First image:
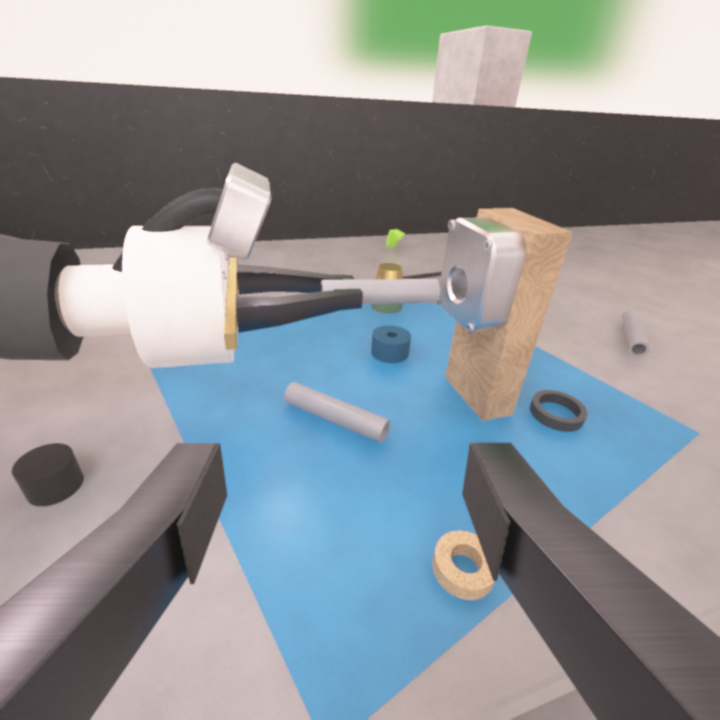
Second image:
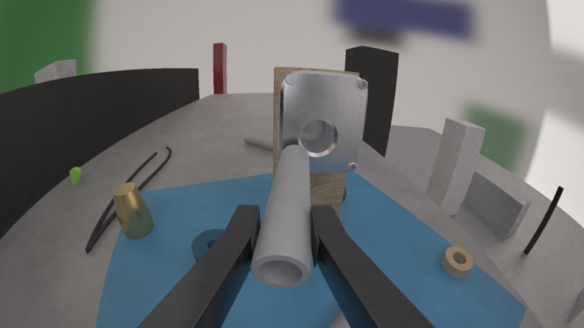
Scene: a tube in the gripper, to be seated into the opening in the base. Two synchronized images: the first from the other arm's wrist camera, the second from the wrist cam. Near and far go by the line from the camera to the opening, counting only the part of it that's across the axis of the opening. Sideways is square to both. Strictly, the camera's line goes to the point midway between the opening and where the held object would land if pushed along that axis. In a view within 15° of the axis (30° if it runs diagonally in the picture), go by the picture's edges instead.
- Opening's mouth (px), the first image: [457, 284]
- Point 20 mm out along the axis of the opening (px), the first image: [430, 287]
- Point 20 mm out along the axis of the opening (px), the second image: [327, 149]
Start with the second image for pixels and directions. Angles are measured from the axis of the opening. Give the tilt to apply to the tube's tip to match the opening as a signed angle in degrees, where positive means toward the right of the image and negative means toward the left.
-9°
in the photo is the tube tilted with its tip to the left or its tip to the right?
right
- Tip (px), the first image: [435, 291]
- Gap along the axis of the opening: 6 mm
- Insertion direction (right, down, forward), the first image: [0.95, -0.13, 0.30]
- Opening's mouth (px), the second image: [318, 137]
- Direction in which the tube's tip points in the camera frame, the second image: [0.06, -0.41, 0.91]
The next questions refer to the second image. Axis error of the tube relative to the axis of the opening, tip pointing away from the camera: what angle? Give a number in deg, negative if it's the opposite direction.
+5
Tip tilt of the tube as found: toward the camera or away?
As found, the tip is tilted 5° away from the camera.
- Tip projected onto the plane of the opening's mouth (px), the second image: [293, 154]
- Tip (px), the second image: [294, 158]
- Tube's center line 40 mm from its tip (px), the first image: [380, 291]
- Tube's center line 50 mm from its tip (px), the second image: [288, 209]
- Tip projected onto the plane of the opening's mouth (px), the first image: [443, 290]
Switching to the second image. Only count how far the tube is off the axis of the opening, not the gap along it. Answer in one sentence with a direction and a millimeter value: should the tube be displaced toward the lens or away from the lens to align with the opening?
It should be displaced 2 mm toward the lens.
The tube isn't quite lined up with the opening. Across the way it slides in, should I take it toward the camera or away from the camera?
toward
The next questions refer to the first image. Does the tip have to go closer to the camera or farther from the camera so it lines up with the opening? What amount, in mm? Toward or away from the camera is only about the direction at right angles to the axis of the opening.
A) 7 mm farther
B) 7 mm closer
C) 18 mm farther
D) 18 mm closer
D
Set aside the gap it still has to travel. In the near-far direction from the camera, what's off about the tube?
It's too far from the camera.
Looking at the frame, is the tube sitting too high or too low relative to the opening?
Too low
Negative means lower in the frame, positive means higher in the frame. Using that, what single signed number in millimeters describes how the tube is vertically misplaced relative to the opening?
-3 mm
